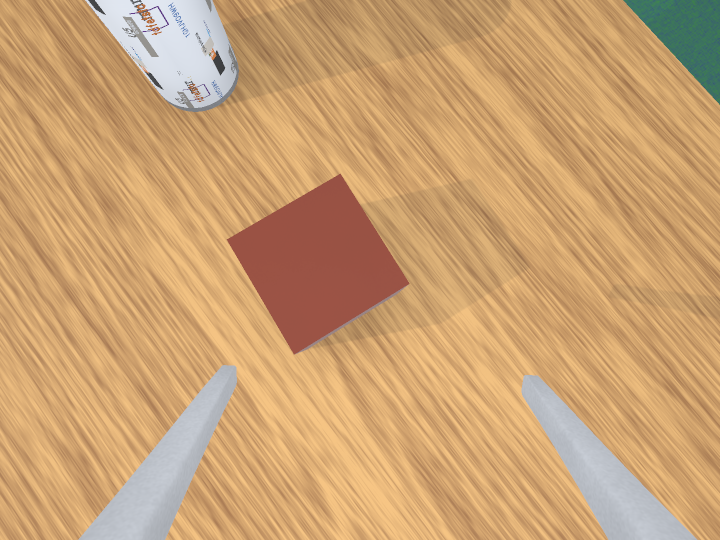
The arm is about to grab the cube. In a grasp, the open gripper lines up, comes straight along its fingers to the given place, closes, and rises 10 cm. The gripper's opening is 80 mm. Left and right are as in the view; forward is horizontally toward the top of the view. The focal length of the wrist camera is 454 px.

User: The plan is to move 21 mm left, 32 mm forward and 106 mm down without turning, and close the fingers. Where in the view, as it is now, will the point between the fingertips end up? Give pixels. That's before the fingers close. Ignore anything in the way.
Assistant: (326, 296)

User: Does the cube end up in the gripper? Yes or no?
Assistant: No

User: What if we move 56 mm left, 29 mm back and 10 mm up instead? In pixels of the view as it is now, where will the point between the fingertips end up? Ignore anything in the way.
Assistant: (156, 503)

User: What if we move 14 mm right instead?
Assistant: (431, 379)

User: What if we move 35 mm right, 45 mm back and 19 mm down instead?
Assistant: (491, 520)
